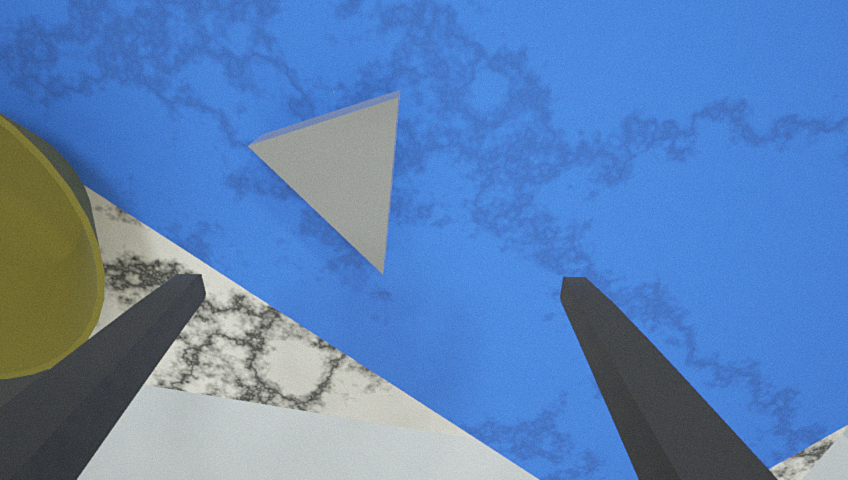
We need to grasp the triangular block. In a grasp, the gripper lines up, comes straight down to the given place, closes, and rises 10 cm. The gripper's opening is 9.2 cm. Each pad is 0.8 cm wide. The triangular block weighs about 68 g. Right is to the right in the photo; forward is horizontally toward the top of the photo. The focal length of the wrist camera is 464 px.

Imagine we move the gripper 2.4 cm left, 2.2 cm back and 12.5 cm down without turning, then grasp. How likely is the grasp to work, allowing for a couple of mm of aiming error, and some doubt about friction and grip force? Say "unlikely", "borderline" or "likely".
borderline

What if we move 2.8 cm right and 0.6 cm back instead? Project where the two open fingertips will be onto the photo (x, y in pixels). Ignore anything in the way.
(314, 304) and (663, 306)

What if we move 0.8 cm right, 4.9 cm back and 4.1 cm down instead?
(298, 336) and (538, 338)
